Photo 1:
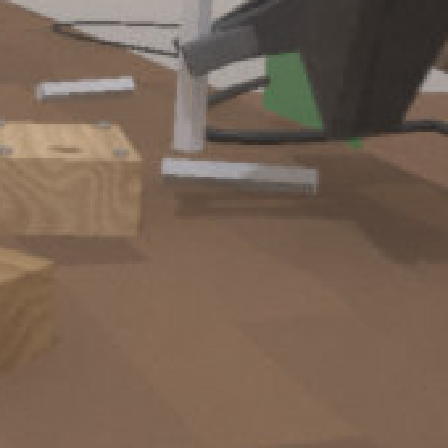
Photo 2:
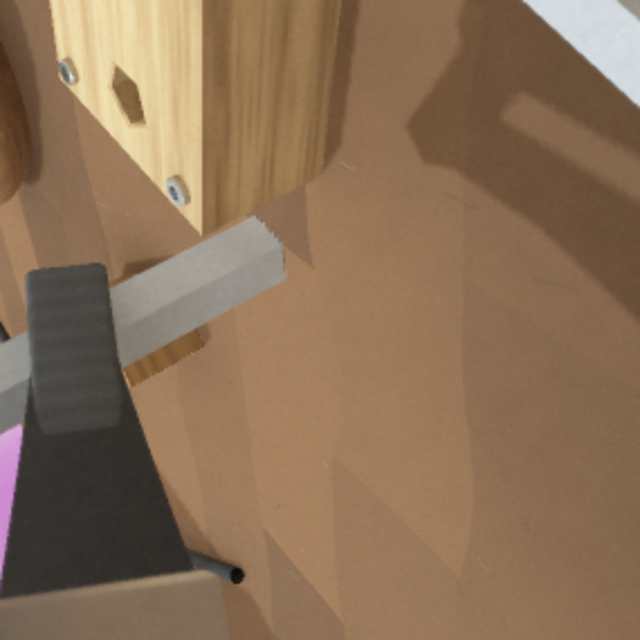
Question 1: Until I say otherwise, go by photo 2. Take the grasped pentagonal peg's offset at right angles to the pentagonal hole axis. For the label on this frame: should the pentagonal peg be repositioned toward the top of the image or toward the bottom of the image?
Top
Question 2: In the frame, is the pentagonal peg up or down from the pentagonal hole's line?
It's down from the line in the frame.
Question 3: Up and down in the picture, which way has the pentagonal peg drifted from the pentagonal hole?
Down
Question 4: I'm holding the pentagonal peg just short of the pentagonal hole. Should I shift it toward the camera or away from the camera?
I should shift it away from the camera.
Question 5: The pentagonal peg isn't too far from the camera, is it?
No, it isn't.
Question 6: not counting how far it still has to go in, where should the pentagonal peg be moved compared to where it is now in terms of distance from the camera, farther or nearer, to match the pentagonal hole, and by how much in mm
farther, 24 mm
